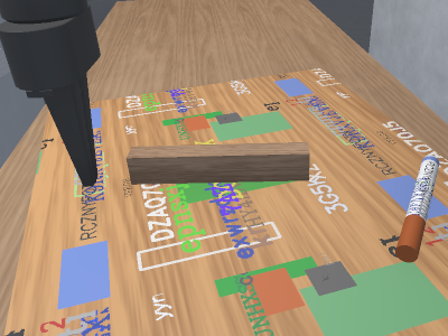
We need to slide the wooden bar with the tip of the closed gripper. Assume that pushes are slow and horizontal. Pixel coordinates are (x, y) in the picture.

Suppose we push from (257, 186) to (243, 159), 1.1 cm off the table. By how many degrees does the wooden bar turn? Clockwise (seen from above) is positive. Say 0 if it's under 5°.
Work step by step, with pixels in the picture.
In the picture, it goes mostly up.
The center of mass is at (219, 163).
The push's line passes right of the center of mass.
Pushing up, right of the center of mass, turns it counterclockwise.
Answer: -22
